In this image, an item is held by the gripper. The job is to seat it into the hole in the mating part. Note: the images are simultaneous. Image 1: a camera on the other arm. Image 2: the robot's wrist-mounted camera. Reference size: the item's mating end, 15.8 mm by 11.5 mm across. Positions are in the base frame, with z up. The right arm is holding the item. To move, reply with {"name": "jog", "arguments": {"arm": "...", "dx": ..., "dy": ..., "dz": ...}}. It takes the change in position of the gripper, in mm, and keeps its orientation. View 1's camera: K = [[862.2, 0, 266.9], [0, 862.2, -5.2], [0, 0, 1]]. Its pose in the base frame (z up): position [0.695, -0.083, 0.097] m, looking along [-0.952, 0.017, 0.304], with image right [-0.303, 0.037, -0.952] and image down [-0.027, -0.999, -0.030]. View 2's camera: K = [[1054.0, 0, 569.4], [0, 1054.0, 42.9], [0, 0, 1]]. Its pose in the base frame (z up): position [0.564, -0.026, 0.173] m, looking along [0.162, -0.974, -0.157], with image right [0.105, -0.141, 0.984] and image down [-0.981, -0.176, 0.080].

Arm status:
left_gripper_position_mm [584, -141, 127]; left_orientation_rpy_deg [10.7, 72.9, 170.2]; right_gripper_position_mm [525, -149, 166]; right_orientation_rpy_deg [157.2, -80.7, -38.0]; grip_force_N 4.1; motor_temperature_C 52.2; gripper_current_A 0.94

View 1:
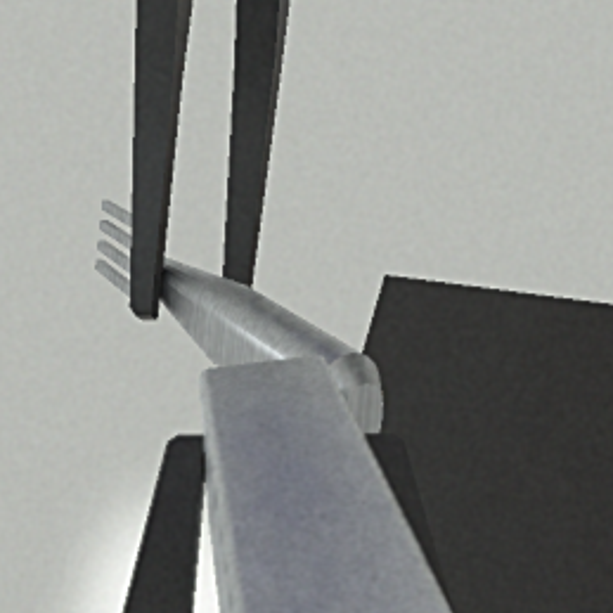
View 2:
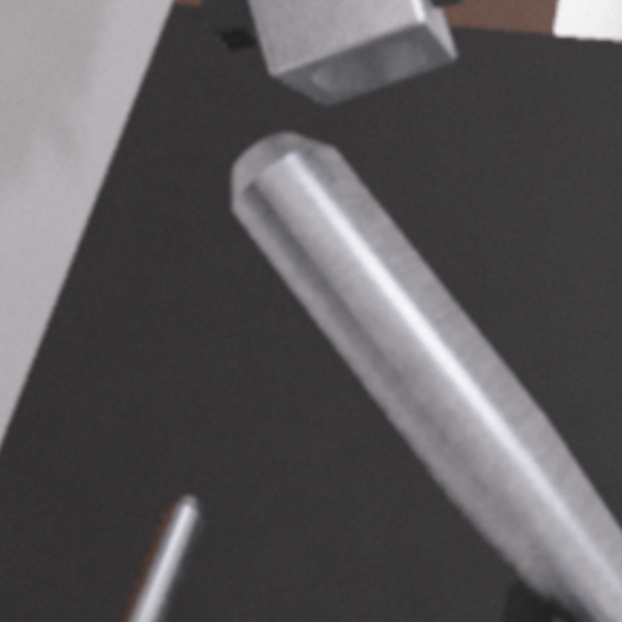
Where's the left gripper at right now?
[584, -141, 127]
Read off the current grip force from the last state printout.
4.1 N
